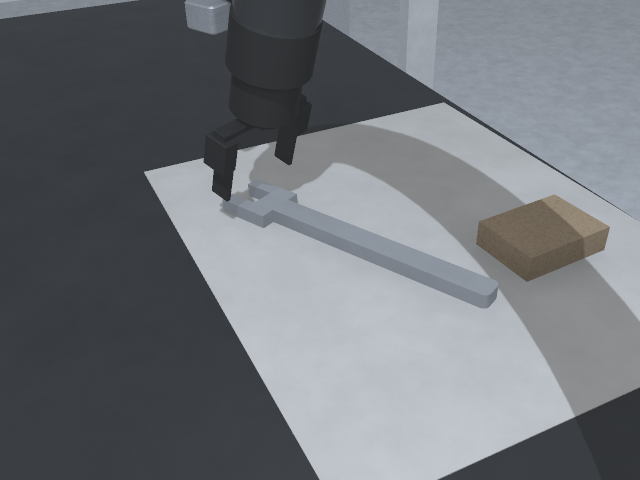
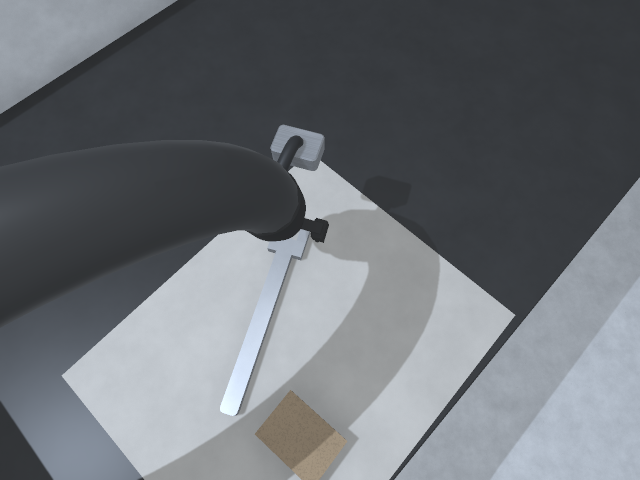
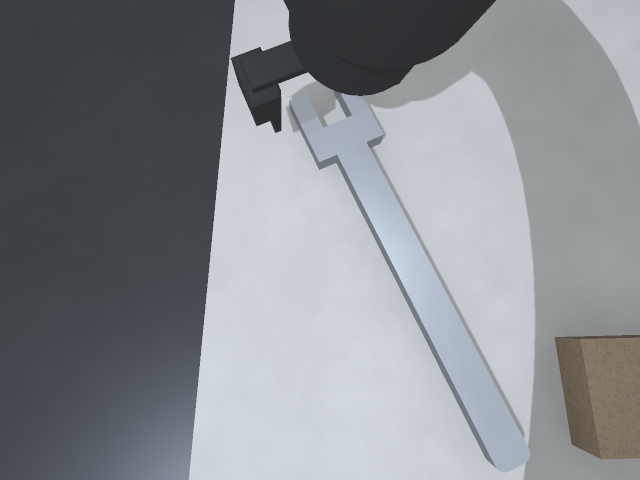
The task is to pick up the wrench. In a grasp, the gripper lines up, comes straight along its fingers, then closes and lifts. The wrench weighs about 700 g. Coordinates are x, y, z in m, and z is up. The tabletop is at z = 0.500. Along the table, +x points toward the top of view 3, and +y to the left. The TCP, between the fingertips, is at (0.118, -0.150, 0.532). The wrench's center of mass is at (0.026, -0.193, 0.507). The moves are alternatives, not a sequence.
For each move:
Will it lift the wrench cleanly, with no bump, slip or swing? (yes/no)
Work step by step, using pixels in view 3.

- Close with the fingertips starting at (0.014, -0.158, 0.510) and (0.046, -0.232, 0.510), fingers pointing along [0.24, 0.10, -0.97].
Open fingertips: (345, 257) and (455, 210)
Their height above the table: 0.010 m
Way in: clear.
The fingers overlap it by 0.005 m from their tips.
Width at the pads: 0.022 m
Once gripped, the pads press on it head-on.
Weight: about 700 g
Center of mass: (396, 241)
The pads can hold that.
Answer: yes

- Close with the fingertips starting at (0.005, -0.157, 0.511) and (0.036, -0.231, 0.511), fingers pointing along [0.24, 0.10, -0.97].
Open fingertips: (344, 271) and (455, 224)
Their height above the table: 0.011 m
Way in: clear.
The fingers overlap it by 0.005 m from their tips.
Width at the pads: 0.022 m
Once gripped, the pads press on it head-on.
Weight: about 700 g
Center of mass: (396, 241)
The pads can hold that.
Answer: yes

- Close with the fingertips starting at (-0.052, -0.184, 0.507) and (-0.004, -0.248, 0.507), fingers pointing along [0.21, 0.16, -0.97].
Open fingertips: (389, 363) and (484, 285)
Their height above the table: 0.007 m
Way in: clear.
The fingers overlap it by 0.009 m from their tips.
Width at the pads: 0.026 m
Once gripped, the pads press on it about 10° from head-on.
Weight: about 700 g
Center of mass: (396, 241)
That's more twist than the pads can resist.
Answer: no

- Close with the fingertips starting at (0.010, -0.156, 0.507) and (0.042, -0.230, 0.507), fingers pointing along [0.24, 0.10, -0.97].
Open fingertips: (342, 264) and (450, 217)
Their height above the table: 0.007 m
Way in: clear.
The fingers overlap it by 0.009 m from their tips.
Width at the pads: 0.022 m
Once gripped, the pads press on it head-on.
Weight: about 700 g
Center of mass: (396, 241)
The pads can hold that.
Answer: yes

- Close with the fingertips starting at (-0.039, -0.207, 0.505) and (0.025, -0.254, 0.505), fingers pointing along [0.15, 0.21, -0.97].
Open fingertips: (424, 342) and (488, 242)
Their height above the table: 0.005 m
Way in: a finger hits the wrench at (442, 356).
Answer: no

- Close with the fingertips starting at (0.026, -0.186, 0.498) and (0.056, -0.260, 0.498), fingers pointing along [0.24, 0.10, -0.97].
Open fingertips: (384, 242) and (487, 201)
Their height above the table: -0.002 m
Way in: a finger hits the wrench at (392, 258).
Answer: no

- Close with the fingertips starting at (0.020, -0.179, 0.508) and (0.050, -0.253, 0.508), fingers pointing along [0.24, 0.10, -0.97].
Open fingertips: (376, 249) and (484, 205)
Their height above the table: 0.008 m
Way in: clear.
The fingers overlap it by 0.008 m from their tips.
Width at the pads: 0.021 m
Once gripped, the pads press on it head-on.
Weight: about 700 g
Center of mass: (396, 241)
The pads can hold that.
Answer: yes

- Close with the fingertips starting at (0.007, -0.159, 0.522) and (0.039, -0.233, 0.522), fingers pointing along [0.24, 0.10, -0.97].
Open fingertips: (348, 265) and (464, 216)
Their height above the table: 0.022 m
Way in: clear.
Between the pads: nothing. They close 0.006 m short of it.
Answer: no
